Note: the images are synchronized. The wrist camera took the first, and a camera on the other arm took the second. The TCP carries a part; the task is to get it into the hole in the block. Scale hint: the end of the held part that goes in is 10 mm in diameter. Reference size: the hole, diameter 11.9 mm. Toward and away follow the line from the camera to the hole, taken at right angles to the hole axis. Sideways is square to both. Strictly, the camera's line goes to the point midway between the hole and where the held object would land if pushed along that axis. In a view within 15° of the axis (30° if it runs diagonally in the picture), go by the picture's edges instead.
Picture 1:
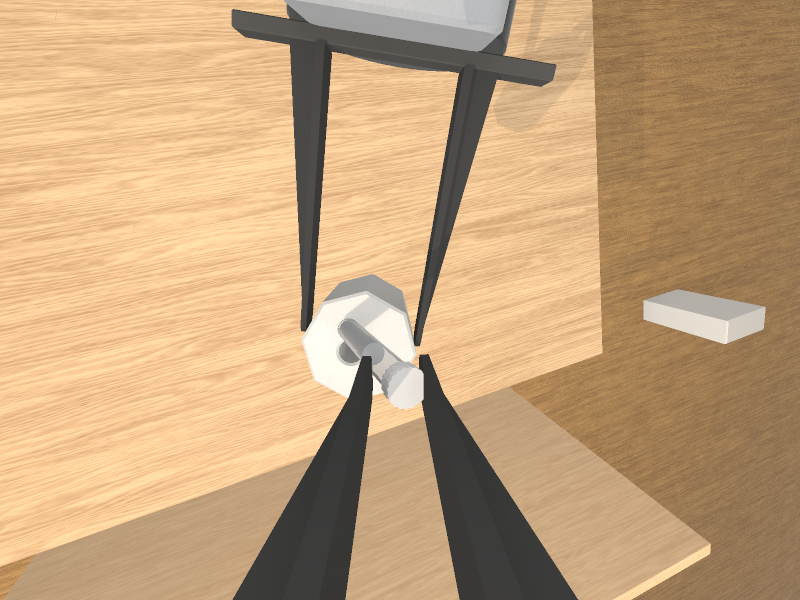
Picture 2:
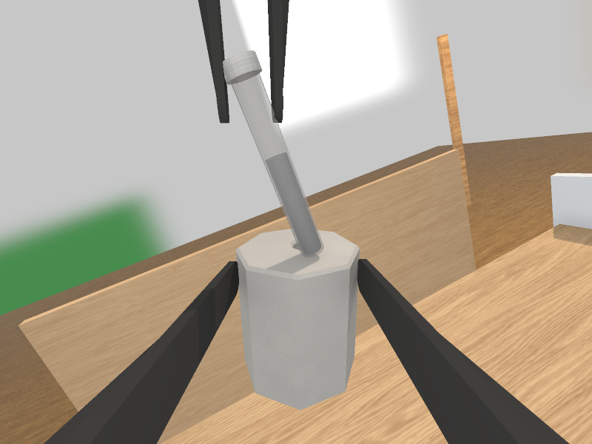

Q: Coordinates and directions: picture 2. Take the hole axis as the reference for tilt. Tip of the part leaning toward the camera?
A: No
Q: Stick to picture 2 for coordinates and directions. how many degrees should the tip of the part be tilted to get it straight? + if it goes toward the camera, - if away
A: +6°
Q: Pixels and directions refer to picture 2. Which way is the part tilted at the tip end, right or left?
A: Right
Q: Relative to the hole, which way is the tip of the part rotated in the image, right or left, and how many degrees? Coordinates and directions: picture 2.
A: Right, 19 degrees
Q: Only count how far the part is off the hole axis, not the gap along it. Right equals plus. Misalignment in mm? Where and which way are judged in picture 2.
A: 3.3 mm
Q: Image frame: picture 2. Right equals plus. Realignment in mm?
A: -3.3 mm
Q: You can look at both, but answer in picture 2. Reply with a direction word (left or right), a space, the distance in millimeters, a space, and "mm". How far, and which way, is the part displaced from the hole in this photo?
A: right 3.3 mm
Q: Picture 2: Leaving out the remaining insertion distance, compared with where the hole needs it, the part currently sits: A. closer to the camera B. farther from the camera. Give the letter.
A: A
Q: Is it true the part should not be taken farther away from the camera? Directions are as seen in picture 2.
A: No
